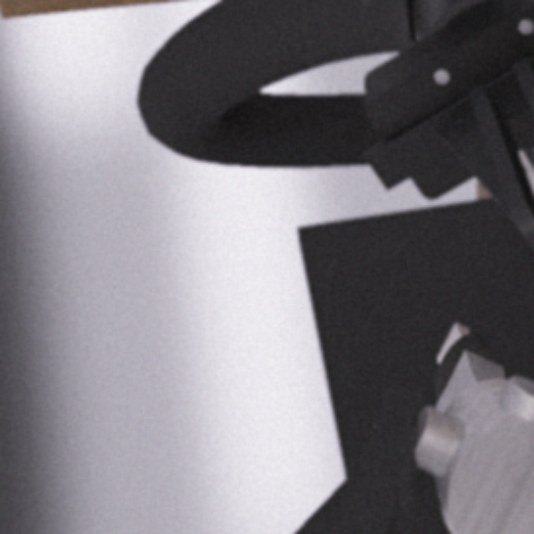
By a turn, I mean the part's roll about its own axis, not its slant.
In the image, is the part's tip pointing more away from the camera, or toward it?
Away

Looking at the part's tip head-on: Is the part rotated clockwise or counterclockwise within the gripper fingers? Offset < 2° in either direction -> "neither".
Counterclockwise

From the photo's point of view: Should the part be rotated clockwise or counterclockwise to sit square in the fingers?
Counterclockwise
